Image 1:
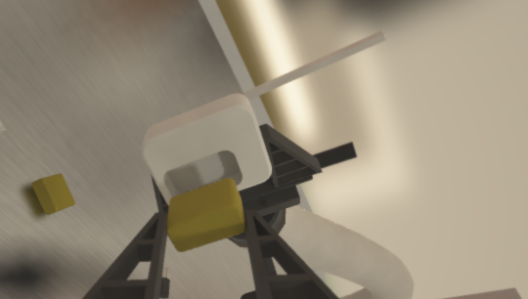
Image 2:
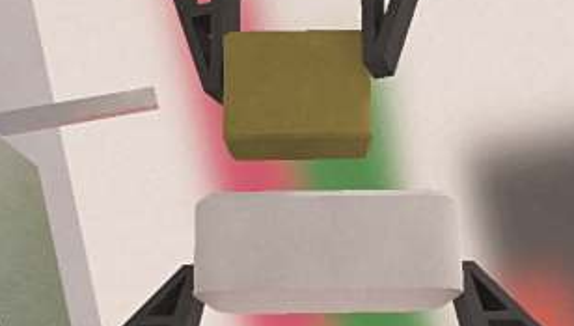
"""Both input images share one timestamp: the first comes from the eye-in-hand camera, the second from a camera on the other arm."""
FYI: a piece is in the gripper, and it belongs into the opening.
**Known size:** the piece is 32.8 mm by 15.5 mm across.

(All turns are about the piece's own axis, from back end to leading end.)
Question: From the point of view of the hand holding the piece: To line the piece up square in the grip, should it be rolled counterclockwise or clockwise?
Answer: Clockwise
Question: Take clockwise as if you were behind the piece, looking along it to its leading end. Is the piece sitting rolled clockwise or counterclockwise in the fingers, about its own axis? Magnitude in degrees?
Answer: 20 degrees counterclockwise
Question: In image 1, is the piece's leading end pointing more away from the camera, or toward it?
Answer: Away
